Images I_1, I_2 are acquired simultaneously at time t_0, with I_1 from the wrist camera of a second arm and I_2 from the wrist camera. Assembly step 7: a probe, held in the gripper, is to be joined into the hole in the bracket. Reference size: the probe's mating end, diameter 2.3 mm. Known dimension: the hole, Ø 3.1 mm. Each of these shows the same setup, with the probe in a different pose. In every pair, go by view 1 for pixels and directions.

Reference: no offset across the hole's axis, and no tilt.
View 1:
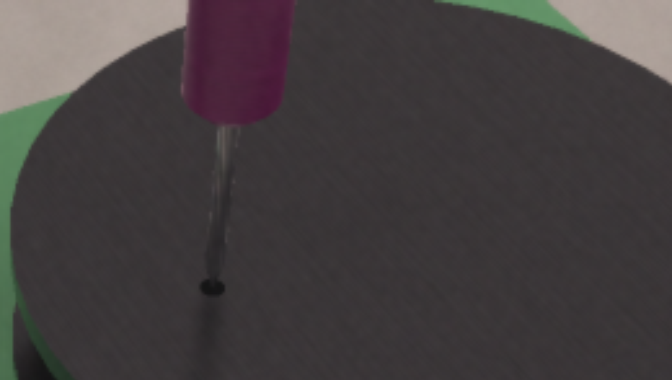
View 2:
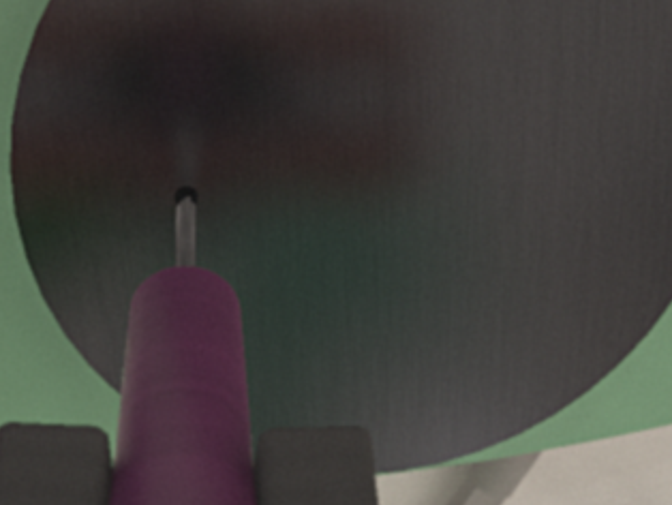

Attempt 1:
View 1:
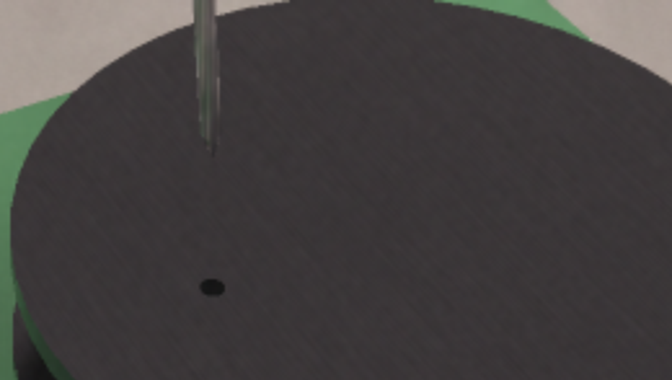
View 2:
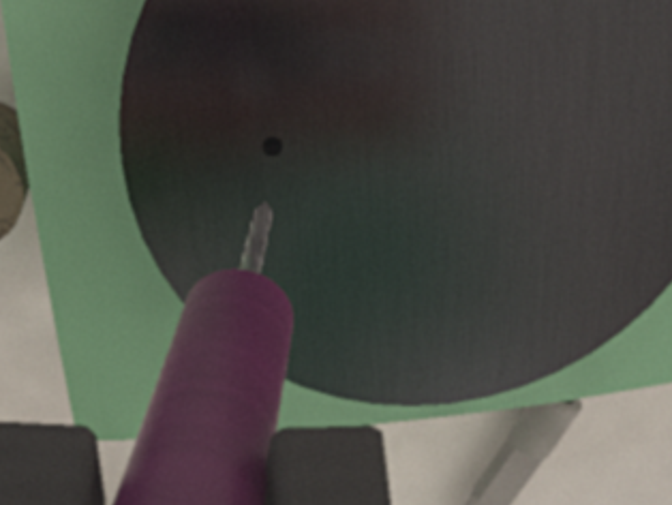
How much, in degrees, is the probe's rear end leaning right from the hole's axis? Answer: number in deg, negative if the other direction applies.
-7

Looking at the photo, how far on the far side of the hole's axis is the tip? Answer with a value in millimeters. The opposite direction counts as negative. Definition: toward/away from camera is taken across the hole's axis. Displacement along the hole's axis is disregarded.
-0.5

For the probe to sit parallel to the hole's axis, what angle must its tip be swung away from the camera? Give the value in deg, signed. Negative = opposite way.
-3

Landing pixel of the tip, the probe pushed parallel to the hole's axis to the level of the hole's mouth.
(199, 289)
